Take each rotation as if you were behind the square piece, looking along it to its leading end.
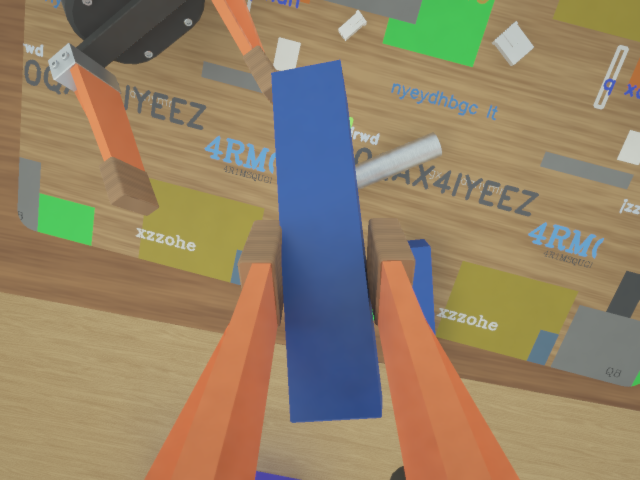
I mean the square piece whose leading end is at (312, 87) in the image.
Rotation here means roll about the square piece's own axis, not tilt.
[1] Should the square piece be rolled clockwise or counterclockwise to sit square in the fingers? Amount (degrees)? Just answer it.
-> Clockwise, 9°
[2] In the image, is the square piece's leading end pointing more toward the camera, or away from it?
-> Away
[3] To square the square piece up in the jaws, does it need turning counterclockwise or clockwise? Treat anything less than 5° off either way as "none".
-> Clockwise
